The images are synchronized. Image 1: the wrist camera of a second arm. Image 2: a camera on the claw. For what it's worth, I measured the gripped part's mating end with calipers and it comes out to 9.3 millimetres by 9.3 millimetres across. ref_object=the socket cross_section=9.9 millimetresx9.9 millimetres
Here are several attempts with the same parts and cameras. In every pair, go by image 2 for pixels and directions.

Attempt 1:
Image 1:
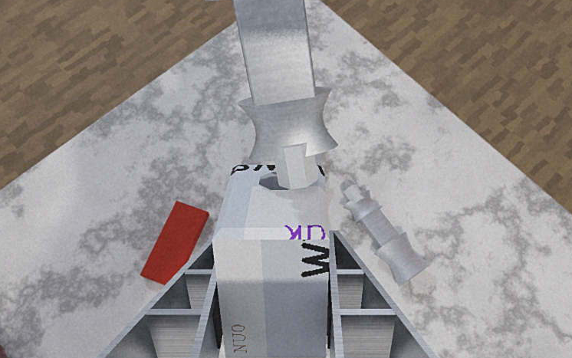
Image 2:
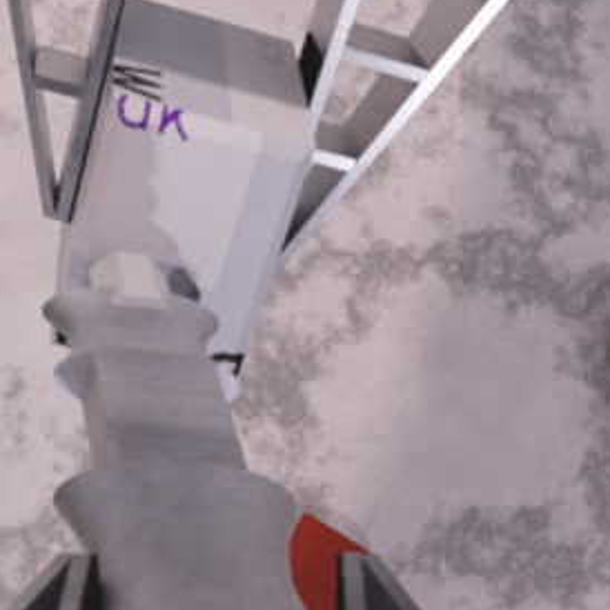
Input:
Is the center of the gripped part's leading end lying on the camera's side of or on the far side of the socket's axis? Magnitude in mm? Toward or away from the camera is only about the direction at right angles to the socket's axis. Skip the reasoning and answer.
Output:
2.2 mm to the camera's side
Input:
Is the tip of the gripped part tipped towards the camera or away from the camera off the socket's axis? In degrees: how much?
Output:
1° towards
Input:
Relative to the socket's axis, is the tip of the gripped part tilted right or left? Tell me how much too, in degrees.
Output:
8° left
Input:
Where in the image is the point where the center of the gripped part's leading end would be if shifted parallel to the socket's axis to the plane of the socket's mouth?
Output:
(124, 282)
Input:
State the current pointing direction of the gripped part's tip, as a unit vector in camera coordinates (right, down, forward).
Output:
[-0.23, -0.62, 0.75]

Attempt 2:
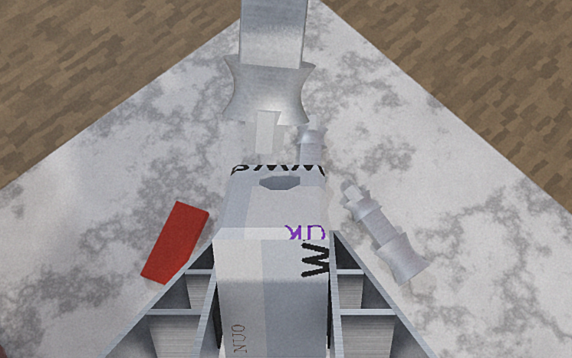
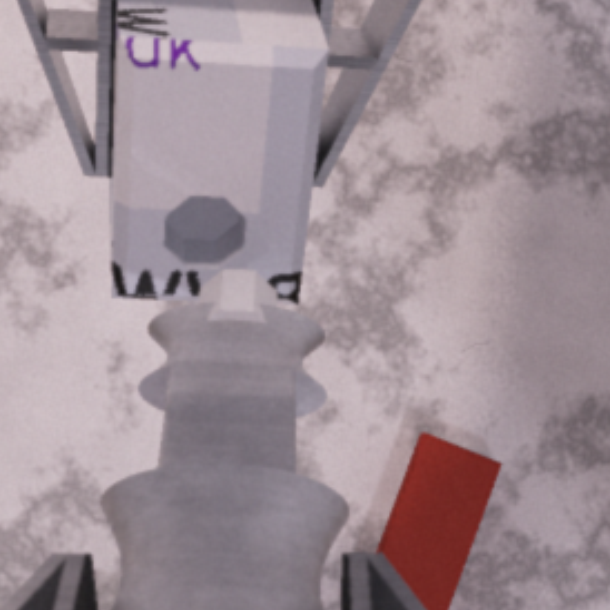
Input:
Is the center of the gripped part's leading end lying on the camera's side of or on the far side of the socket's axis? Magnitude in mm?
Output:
6.4 mm to the far side
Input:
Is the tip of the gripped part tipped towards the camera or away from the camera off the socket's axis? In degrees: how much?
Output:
3° away
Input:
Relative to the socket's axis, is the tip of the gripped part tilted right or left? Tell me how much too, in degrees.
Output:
6° right
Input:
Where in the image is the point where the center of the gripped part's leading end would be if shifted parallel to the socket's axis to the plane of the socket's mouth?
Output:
(234, 275)
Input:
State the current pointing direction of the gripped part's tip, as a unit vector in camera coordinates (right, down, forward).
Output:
[-0.01, -0.59, 0.81]

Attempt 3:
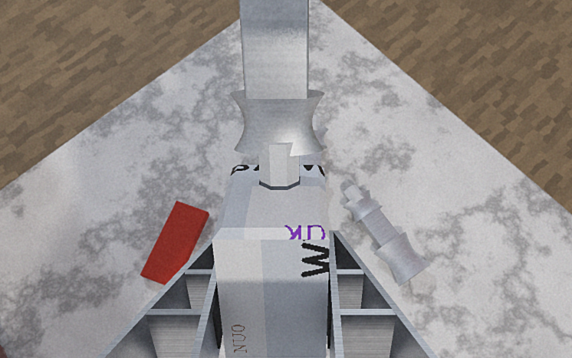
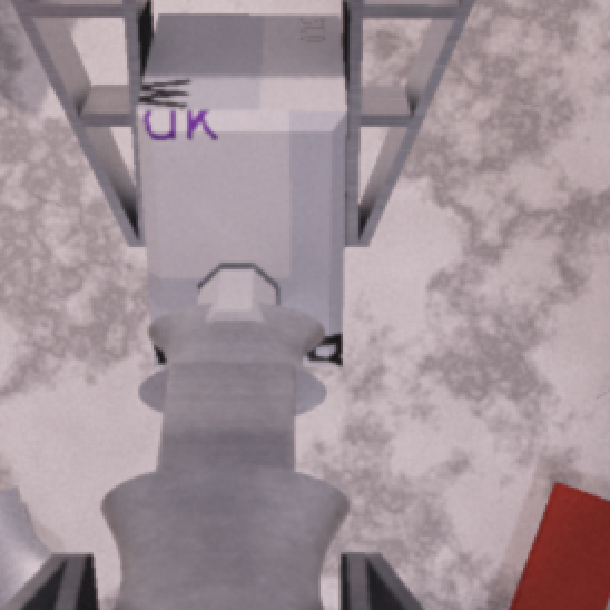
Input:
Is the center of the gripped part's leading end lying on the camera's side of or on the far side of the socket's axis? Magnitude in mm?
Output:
0.0 mm
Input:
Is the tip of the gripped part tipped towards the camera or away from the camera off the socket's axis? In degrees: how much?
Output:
0°
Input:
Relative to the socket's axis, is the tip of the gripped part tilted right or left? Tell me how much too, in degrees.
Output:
0°
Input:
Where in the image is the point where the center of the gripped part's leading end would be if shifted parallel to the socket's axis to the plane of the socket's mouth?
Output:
(238, 299)
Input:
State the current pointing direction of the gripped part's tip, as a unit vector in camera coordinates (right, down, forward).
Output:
[-0.01, -0.59, 0.81]
